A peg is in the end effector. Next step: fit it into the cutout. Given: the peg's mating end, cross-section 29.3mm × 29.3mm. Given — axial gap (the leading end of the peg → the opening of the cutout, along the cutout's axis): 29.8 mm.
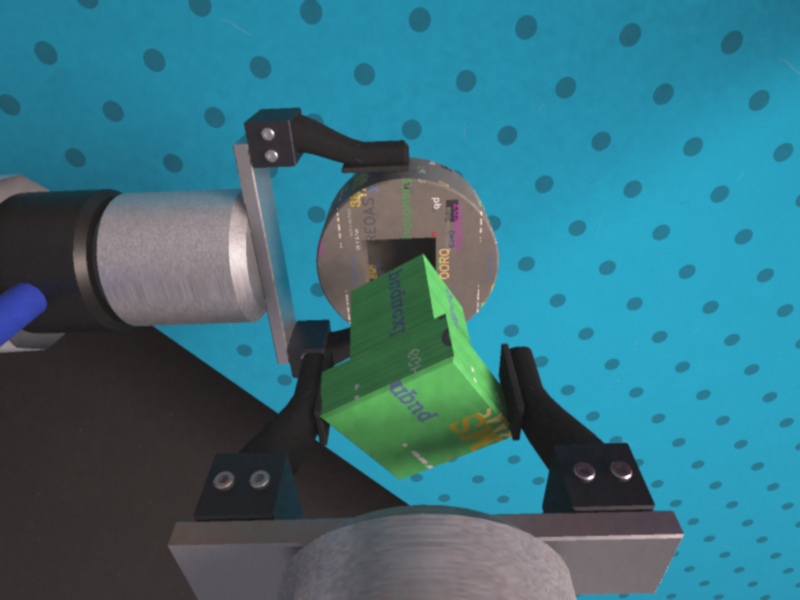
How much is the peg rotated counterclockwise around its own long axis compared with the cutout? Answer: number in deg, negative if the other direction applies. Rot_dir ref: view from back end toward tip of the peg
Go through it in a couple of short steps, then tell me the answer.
Across its tip, its midline runs from [375, 314] to [441, 281]
Matched to the cutout, that would run from [369, 301] to [445, 295]
So it's rolled about 29° counterclockwise
=> 29
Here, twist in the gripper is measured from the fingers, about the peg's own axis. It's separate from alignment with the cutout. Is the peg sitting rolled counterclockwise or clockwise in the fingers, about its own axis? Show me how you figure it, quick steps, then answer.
Across its tip, its midline runs from [375, 314] to [441, 281]
Square in the fingers, that would run from [369, 301] to [445, 295]
So it's rolled about 29° counterclockwise
=> counterclockwise
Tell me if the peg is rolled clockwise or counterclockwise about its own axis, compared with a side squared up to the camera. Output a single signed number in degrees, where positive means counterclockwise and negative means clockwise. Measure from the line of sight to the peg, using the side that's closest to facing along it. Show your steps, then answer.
Across its tip, its midline runs from [375, 314] to [441, 281]
Square to the camera, that would run from [369, 302] to [445, 293]
So it's rolled about 26° counterclockwise
=> 26
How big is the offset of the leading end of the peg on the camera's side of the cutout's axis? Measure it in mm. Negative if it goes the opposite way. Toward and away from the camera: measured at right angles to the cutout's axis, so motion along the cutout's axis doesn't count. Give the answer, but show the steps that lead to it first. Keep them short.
Tip at [407, 298], cutout at [400, 271]
Gap along the axis ≈ 29.8 mm
Pushed straight in, it lands at [406, 261]
Its miss has a component of 10.2 px closer to the camera
Scale that way ≈ 2.17 px/mm
Offset = 10.2 / 2.17 = 4.7 mm
=> 4.7
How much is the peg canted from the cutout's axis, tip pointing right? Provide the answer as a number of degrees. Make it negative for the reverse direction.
-4
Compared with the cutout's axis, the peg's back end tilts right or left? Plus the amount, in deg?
right, 4 degrees
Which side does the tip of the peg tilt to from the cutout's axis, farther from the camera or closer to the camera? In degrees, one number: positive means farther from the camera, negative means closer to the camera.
-10
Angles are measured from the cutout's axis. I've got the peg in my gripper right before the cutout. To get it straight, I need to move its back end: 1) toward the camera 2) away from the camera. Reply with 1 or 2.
1
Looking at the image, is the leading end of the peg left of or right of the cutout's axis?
right
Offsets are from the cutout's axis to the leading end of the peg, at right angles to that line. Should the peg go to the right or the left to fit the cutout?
It should go to the left.
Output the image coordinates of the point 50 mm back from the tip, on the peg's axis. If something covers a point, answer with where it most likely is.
[421, 411]
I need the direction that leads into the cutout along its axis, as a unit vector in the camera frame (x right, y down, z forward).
[0.00, -0.51, 0.86]
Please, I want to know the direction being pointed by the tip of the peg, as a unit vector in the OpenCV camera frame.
[-0.07, -0.66, 0.75]
